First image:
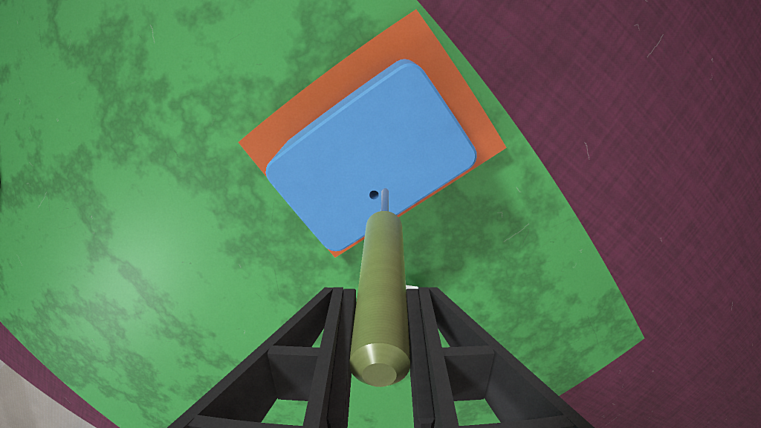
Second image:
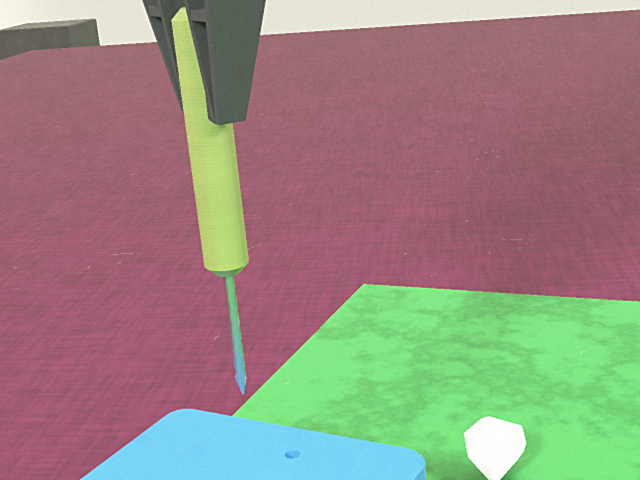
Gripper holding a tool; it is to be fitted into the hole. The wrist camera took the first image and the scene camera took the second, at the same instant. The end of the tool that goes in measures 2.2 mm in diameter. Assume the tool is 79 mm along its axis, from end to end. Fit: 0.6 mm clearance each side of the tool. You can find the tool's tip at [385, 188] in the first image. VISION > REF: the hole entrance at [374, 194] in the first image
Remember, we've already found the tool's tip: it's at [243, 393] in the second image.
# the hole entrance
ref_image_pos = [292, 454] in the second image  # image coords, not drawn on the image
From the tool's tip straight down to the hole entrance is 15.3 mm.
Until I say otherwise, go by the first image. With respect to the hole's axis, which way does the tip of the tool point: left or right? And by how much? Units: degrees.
1 degree right

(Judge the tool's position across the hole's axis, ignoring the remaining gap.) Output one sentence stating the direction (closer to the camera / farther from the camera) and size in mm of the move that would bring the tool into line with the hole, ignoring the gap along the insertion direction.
Move it 8 mm farther from the camera.

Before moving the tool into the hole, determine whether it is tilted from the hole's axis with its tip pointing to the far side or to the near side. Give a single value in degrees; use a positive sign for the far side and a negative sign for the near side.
1
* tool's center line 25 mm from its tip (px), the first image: [384, 220]
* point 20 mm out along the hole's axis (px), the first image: [373, 218]
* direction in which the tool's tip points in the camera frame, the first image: [0.03, -0.39, 0.92]
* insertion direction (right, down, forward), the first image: [0.01, -0.41, 0.91]
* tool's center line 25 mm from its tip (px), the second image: [229, 282]
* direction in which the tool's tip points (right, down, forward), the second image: [0.09, 0.94, 0.33]
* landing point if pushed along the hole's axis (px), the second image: [250, 458]
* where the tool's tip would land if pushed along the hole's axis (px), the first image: [384, 172]

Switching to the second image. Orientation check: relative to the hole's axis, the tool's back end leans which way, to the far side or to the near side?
near side

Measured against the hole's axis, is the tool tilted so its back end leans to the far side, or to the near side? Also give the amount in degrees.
2 degrees to the near side
